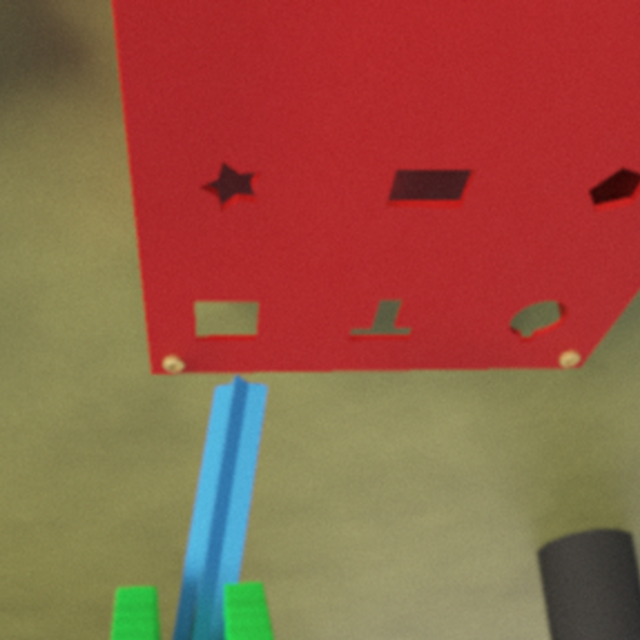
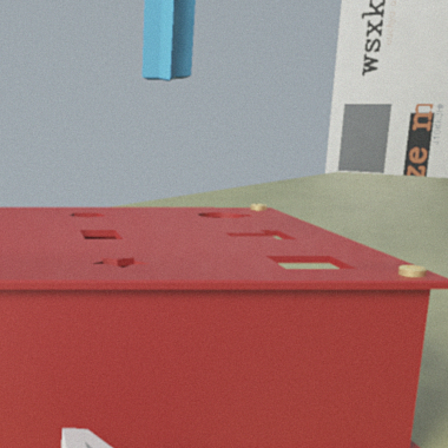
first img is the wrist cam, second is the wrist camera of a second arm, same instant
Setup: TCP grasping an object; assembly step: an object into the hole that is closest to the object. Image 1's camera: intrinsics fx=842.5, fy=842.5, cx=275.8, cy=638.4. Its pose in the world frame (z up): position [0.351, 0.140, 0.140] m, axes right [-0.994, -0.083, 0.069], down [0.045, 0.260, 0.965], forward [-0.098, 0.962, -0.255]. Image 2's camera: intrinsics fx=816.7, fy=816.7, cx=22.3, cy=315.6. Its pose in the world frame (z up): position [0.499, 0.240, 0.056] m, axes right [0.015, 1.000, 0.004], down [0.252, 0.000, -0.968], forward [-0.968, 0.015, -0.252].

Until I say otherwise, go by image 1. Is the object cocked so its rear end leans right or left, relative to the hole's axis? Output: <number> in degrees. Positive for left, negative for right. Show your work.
Tip at (244, 388)
30 mm back along its center line: (218, 546)
If it were straight, that would be at (255, 551)
The difference has a component of 35.8 px left
At about 6.15 px/mm, that's 35.8 / 6.15 = 5.8 mm
Its rear end leans asin(5.8 / 30) = 11° that way, so its tip points right
Final answer: 11

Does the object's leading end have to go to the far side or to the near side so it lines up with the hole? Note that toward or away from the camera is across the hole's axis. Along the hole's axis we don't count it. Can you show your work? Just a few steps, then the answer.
Image 1: tip at (244, 388), hole at (232, 187)
Image 2: tip at (165, 78), hole at (119, 261)
Let g be the gap along the axis, d the offset away from image 1's camera, and s the offset to the right in image 1
s ≈ -0.4 mm
In image 1 it looks 30.6 mm out along the axis: 0.73 g + 0.68 d = 30.6
In image 2 it looks 7.3 mm across the axis (right is positive): 0.98 d - 0.22 s = 7.3
Solving: g = 35.1 mm, d = 7.4 mm
Final answer: Near side

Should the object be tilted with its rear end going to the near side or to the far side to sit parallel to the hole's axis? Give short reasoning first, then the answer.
If it were straight, the object would be seen about 59° from end-on
It's seen about 56° from end-on
Its rear end leans 59 - 56 = 3° to the near side, so its tip points to the far side
Final answer: Far side

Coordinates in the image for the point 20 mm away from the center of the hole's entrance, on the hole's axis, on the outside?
(239, 286)

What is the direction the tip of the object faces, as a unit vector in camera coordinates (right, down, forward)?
[0.13, -0.94, 0.31]

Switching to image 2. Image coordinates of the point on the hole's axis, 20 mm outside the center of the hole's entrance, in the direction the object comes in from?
(123, 159)

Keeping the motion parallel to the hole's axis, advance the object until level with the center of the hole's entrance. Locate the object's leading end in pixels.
(156, 261)

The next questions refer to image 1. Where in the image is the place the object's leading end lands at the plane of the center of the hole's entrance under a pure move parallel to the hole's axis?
(232, 219)

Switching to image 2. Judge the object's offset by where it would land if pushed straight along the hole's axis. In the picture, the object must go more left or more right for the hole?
More left

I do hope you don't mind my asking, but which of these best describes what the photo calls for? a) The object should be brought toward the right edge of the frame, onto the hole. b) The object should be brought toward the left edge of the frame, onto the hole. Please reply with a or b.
b
